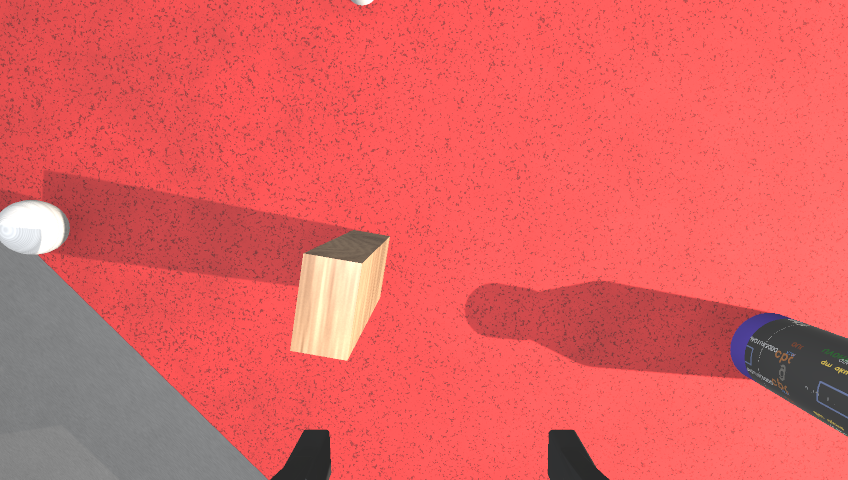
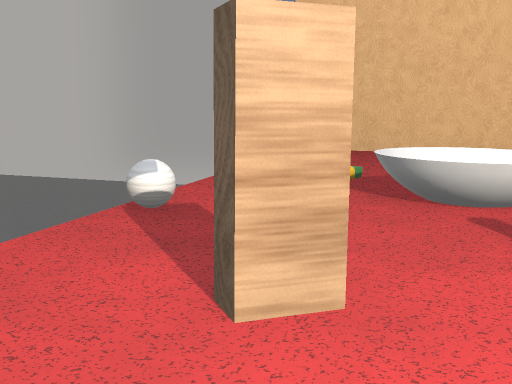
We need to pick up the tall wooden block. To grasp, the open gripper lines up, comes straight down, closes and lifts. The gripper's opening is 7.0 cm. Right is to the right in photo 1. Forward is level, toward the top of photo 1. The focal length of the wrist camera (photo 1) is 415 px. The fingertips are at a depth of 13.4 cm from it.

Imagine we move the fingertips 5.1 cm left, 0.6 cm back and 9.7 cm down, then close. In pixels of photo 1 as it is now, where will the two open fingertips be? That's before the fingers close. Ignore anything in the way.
(285, 353) and (409, 352)

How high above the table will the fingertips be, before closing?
9.1 cm

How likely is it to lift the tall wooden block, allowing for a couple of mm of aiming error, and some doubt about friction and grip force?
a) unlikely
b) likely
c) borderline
c
